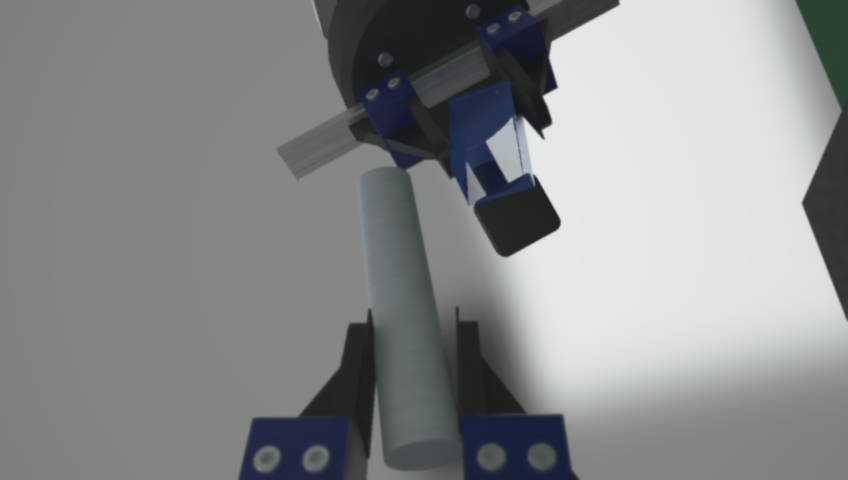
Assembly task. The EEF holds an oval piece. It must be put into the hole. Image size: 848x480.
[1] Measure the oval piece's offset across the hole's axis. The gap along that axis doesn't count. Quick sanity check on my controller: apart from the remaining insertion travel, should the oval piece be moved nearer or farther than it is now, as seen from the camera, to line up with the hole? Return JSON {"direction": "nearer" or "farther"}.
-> {"direction": "farther"}
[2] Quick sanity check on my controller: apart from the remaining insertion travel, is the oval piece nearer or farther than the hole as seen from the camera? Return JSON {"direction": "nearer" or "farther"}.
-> {"direction": "nearer"}
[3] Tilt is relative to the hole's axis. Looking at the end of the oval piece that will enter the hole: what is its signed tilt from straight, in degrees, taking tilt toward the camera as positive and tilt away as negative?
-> -4°
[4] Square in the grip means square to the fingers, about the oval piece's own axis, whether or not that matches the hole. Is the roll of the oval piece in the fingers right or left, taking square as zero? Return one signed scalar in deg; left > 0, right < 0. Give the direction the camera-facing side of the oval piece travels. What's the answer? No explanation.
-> 0
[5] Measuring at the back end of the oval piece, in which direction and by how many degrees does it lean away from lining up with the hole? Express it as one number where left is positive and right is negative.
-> -8°
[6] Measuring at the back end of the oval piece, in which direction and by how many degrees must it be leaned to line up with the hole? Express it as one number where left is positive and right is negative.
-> +8°
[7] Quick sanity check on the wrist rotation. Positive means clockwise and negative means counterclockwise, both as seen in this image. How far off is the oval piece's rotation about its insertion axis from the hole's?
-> 19°
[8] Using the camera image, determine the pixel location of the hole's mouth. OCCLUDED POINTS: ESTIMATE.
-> [493, 178]
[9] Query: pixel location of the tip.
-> [384, 181]
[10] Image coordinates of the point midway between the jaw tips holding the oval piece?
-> [415, 330]
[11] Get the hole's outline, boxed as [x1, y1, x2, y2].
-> [464, 159, 523, 195]
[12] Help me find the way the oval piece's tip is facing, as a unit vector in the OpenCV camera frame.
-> [-0.13, -0.65, 0.75]
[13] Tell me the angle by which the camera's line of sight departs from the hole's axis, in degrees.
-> 40 degrees
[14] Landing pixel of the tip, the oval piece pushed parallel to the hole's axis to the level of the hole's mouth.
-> [384, 175]
